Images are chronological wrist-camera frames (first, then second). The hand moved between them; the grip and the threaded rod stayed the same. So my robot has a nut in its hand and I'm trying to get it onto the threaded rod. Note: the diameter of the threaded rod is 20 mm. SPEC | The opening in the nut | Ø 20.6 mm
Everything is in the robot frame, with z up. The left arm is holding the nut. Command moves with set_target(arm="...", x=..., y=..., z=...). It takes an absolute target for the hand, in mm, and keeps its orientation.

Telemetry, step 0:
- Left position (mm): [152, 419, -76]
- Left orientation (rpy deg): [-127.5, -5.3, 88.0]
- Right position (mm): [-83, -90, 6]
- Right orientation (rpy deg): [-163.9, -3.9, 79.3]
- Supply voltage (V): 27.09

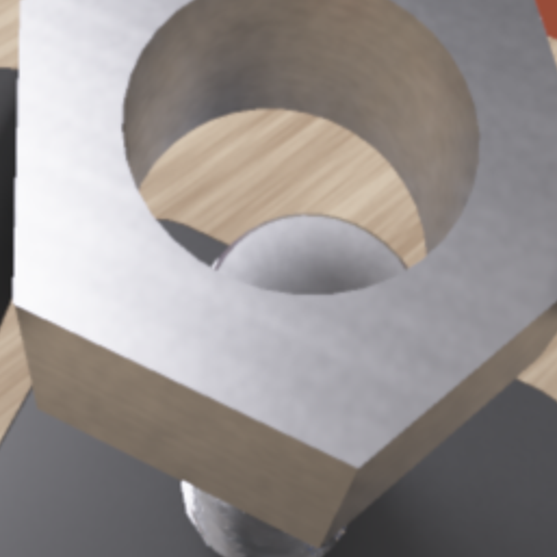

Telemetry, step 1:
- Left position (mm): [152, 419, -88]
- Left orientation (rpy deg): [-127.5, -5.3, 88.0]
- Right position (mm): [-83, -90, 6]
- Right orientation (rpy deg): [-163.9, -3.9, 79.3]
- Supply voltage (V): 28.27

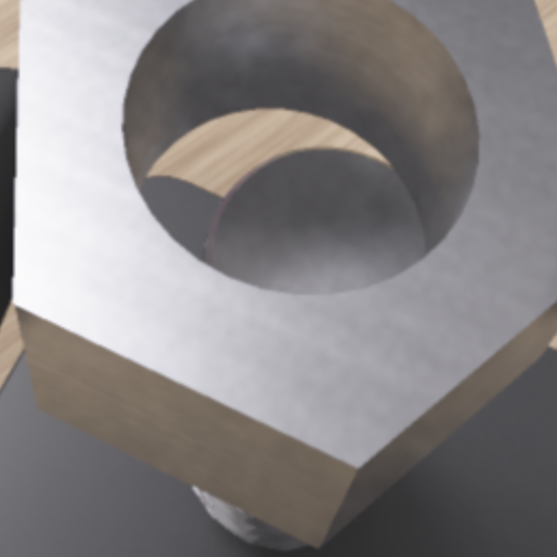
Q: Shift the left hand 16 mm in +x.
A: set_target(arm="left", x=168, y=419, z=-88)
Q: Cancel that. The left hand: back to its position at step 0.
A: set_target(arm="left", x=152, y=419, z=-76)
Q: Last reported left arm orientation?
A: [-127.5, -5.3, 88.0]
